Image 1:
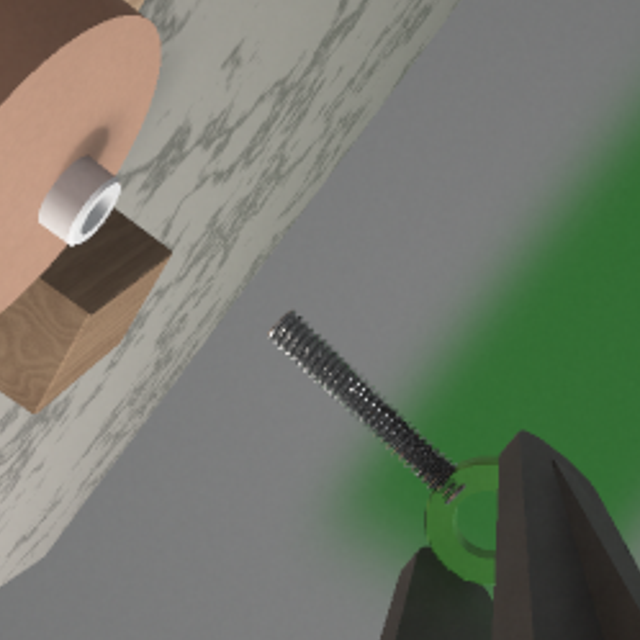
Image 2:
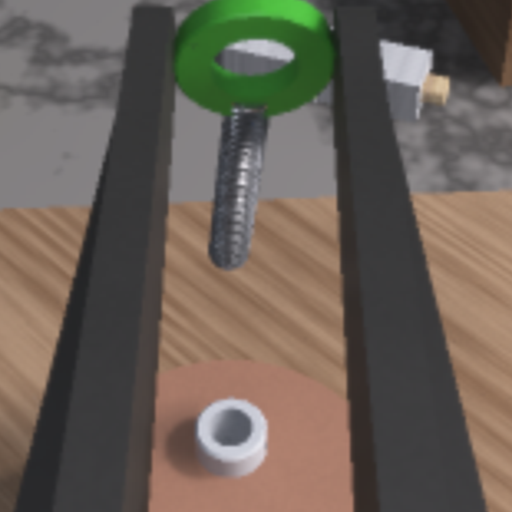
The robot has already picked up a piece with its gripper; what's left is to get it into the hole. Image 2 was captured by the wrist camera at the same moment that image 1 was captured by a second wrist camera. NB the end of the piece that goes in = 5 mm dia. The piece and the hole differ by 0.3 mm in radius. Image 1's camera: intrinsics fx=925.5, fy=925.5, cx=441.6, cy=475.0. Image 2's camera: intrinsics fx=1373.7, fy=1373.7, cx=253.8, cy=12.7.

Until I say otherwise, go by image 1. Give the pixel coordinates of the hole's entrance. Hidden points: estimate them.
(97, 213)

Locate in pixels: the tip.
(280, 322)

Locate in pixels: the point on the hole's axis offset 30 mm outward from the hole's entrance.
(322, 381)

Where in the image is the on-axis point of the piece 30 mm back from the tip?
(458, 491)

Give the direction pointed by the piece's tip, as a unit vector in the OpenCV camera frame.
[-0.72, -0.69, -0.08]

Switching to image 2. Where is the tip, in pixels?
(228, 253)

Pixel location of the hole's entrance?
(230, 427)

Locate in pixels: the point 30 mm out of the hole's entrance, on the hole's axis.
(228, 265)

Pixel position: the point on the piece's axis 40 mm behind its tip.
(258, 26)

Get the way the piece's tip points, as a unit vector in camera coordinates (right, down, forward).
[-0.09, 0.68, 0.73]

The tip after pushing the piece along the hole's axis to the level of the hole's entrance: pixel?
(229, 368)

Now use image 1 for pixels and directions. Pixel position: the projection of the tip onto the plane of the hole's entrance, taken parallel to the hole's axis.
(125, 207)

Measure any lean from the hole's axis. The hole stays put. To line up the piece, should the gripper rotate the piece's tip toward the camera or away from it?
Rotate the tip 7° toward the camera.

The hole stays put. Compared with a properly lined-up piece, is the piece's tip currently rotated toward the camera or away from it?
The tip is rotated 7° away from the camera.

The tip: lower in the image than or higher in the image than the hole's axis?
Higher

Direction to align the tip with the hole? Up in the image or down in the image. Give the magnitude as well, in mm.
Down, 2.6 mm

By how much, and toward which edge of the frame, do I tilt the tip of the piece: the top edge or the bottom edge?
7° toward the bottom edge

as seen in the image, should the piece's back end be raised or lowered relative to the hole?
it should be raised.

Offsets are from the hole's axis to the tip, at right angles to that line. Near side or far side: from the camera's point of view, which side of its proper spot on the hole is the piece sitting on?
Far side

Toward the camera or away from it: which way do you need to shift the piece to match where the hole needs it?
Toward
